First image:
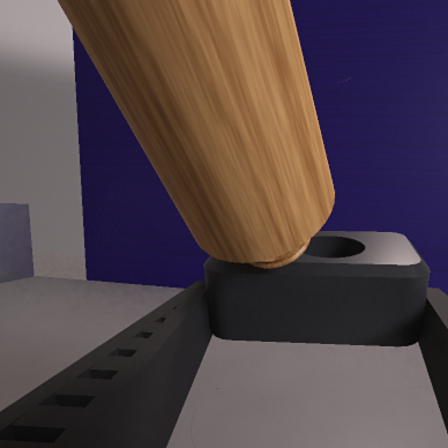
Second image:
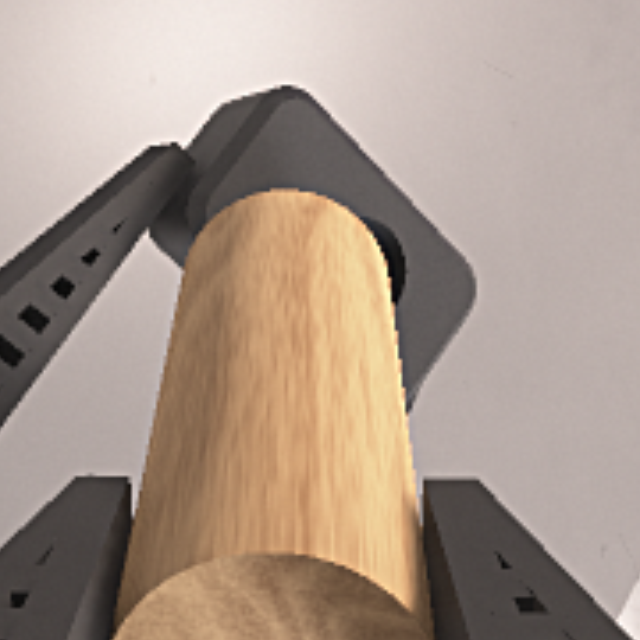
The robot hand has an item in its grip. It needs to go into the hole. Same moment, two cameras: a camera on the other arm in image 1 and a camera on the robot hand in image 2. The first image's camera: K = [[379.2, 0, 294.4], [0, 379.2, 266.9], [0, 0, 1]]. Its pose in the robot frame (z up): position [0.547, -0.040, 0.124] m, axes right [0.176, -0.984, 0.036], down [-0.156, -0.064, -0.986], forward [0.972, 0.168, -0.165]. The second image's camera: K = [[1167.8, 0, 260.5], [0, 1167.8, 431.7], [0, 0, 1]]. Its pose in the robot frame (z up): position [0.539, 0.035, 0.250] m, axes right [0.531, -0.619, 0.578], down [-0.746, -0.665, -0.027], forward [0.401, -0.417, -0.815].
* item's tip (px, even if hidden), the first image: [275, 241]
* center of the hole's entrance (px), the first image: [329, 245]
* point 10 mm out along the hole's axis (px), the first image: [331, 204]
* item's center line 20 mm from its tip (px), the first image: [245, 164]
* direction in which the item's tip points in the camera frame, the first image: [0.22, 0.61, 0.76]
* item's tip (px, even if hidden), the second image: [285, 272]
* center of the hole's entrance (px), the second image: [360, 272]
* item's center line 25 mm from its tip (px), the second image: [283, 328]
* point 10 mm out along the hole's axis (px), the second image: [396, 273]
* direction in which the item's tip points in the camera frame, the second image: [0.03, -0.40, 0.91]
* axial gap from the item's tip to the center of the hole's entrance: 4.0 mm
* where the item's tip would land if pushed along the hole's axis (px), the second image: [273, 272]
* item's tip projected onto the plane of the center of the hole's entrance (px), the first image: [276, 258]
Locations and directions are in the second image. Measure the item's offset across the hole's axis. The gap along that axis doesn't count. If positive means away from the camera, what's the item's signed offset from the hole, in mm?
-15.1 mm
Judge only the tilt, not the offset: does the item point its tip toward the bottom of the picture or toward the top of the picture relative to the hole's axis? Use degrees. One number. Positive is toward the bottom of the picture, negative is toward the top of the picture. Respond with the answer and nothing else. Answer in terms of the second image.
-16
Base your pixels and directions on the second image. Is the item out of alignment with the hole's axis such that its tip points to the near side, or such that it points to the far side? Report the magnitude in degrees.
28° to the far side
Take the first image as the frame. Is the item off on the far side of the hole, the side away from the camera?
No
